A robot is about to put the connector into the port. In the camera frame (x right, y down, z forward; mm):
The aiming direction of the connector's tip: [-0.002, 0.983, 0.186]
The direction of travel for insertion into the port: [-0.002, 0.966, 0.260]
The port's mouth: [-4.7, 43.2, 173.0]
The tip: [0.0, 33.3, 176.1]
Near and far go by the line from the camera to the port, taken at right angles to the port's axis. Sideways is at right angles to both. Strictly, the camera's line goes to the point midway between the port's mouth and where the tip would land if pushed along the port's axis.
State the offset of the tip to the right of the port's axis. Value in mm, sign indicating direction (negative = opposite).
4.8
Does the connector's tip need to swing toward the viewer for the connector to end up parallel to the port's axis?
No
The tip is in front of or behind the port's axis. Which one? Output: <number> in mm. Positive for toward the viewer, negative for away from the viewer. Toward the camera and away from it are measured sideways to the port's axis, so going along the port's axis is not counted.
-5.5
